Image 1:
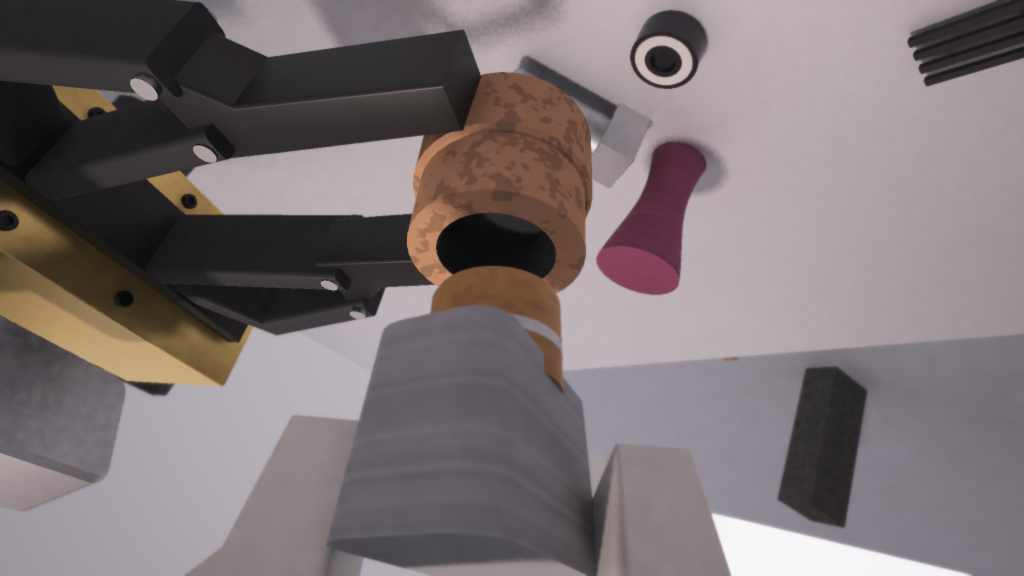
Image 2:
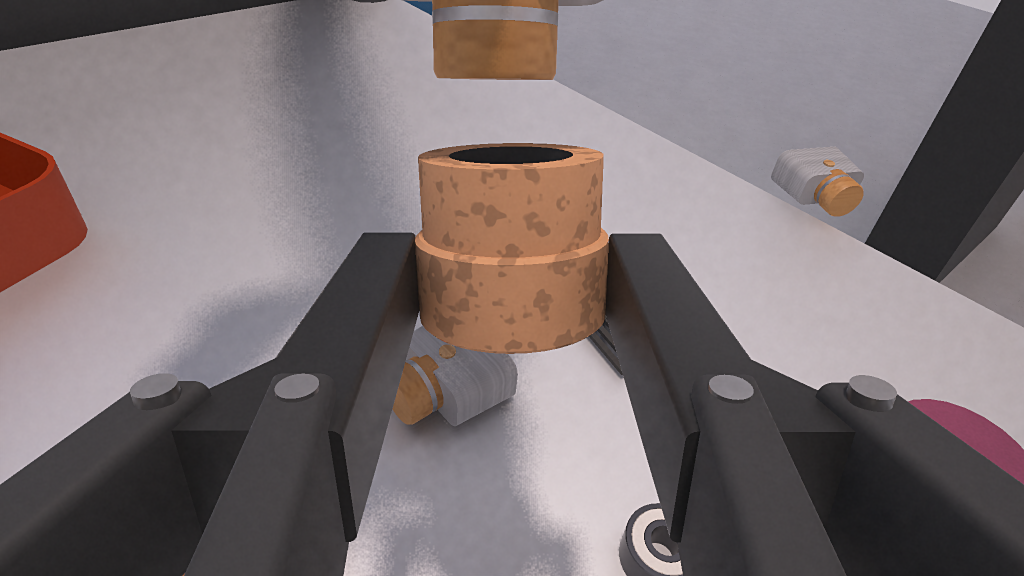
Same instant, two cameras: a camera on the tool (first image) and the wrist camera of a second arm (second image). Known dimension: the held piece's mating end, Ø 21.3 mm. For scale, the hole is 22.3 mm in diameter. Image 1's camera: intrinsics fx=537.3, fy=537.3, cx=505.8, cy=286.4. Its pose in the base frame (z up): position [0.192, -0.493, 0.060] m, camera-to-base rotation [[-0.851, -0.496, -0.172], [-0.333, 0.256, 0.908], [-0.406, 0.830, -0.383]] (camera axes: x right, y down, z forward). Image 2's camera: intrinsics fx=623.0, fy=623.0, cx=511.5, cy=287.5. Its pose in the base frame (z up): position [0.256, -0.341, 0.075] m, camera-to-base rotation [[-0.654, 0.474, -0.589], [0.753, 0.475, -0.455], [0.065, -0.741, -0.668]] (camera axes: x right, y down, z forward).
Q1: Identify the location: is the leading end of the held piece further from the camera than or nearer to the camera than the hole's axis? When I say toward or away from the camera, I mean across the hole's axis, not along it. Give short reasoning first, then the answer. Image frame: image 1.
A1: Image 1: tip at (496, 302), hole at (495, 254)
Image 2: tip at (495, 79), hole at (510, 154)
Let g be the gap along the axis, d the offset away from image 1's camera, and s the offset to the right in image 1
s ≈ 1.0 mm
In image 1 it looks 7.9 mm out along the axis: 0.78 g + 0.63 d = 7.9
In image 2 it looks -2.6 mm across the axis (right is positive): 0.93 d + 0.36 s = -2.6
Solving: g = 12.7 mm, d = -3.2 mm
So: Nearer
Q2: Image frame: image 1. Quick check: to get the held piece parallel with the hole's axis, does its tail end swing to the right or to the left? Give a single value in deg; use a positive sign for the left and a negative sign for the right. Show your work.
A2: Tip at (496, 302)
30 mm back along its center line: (487, 488)
If it were straight, that would be at (477, 487)
The difference has a component of 9.9 px to the right
At about 7.45 px/mm, that's 9.9 / 7.45 = 1.3 mm
Its tail end leans asin(1.3 / 30) = 2° that way, so its tip points to the left
So: 2
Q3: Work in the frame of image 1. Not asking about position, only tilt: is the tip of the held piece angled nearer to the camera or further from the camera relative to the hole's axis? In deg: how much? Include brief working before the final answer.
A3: Tip at (496, 302)
30 mm back along its center line: (487, 488)
If it were straight, that would be at (477, 487)
The difference has a component of 0.6 px further from the camera
At about 2.08 px/mm, that's 0.6 / 2.08 = 0.3 mm
Its tail end leans asin(0.3 / 30) = 1° that way, so its tip points nearer to the camera
So: 1° nearer
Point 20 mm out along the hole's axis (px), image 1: (485, 349)
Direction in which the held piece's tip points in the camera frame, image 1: [0.03, -0.82, 0.57]
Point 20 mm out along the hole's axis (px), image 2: (509, 34)
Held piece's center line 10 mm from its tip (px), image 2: (495, 17)
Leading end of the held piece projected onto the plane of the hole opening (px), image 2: (496, 153)
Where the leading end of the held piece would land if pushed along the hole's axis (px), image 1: (502, 244)
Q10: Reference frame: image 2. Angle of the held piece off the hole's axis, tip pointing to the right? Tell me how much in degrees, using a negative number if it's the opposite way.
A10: -1
